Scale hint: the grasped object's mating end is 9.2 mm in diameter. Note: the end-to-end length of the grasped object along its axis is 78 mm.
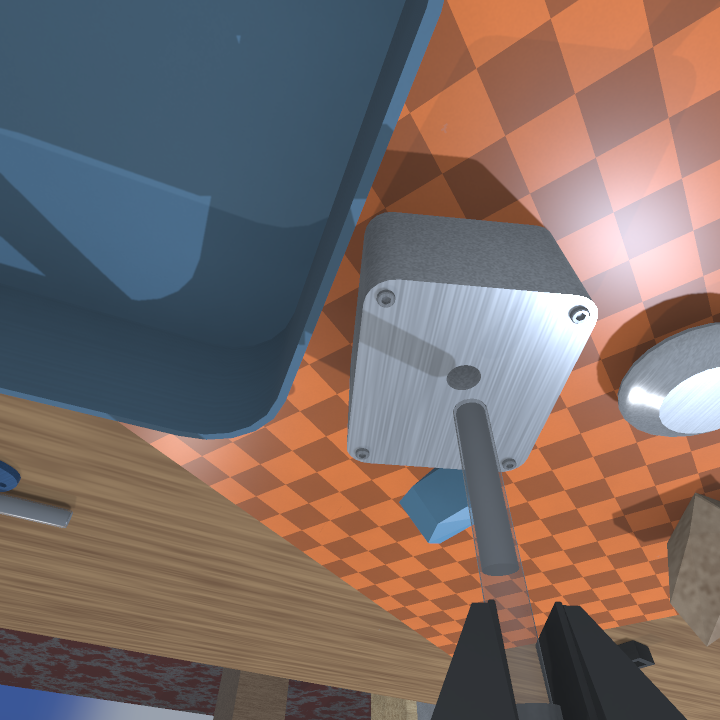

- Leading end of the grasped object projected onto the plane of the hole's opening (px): [463, 379]
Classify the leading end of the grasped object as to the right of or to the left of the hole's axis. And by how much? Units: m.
0.000 m
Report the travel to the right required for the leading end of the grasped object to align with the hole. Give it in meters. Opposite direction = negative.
0.000
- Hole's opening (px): [463, 377]
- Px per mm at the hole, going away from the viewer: 2.5
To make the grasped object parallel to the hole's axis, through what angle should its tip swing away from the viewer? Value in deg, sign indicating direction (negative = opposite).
7
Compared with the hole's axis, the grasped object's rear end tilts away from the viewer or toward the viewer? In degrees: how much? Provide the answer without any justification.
Away, 7°
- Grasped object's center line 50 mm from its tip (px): [507, 605]
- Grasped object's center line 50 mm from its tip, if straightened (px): [509, 594]
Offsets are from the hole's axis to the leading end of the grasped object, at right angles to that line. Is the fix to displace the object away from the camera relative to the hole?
No
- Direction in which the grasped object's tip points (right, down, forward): [0.00, -0.74, 0.67]
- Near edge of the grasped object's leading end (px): [467, 399]
